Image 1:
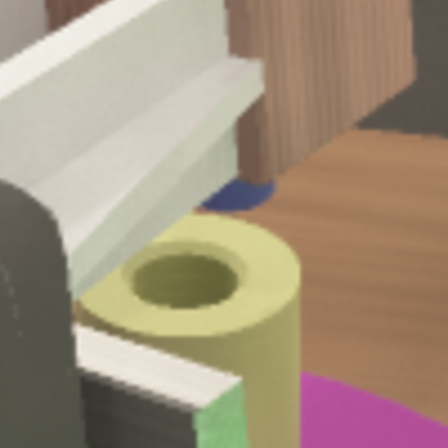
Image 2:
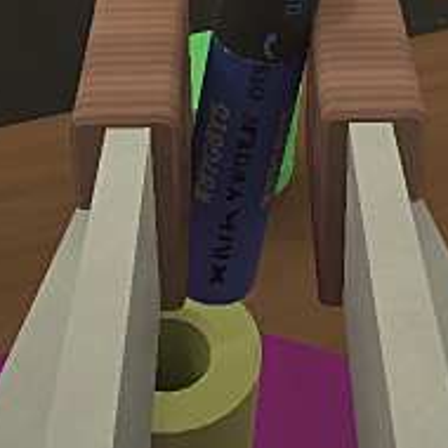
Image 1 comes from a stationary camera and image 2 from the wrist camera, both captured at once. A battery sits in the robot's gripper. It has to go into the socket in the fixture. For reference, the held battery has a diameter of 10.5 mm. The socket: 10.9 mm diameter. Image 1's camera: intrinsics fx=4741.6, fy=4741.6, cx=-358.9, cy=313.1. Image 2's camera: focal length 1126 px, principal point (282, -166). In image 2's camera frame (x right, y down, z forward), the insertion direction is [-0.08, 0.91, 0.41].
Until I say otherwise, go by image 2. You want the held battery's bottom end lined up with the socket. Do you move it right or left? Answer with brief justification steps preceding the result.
Leading end at (211, 272), socket at (167, 347)
Gap along the axis ≈ 12.2 mm
Pushed straight in, it lands at (205, 347)
Its miss has a component of 38.3 px right
Scale that way ≈ 8.2 px/mm
Offset = 38.3 / 8.2 = 4.7 mm
Answer: left
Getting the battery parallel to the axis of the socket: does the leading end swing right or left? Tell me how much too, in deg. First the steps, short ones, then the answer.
Leading end at (211, 272)
30 mm back along its center line: (254, 64)
If it were straight, that would be at (227, 62)
The difference has a component of 27.2 px right
At about 9.32 px/mm, that's 27.2 / 9.32 = 2.9 mm
Its top leans asin(2.9 / 30) = 6° that way, so its leading end points left
Answer: 6° right
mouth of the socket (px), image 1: (184, 274)
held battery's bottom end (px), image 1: (222, 184)
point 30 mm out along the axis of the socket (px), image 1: (182, 14)
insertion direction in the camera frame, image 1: [0.07, 0.84, 0.54]
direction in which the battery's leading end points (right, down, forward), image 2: [-0.18, 0.90, 0.40]
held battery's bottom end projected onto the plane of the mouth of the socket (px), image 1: (223, 288)
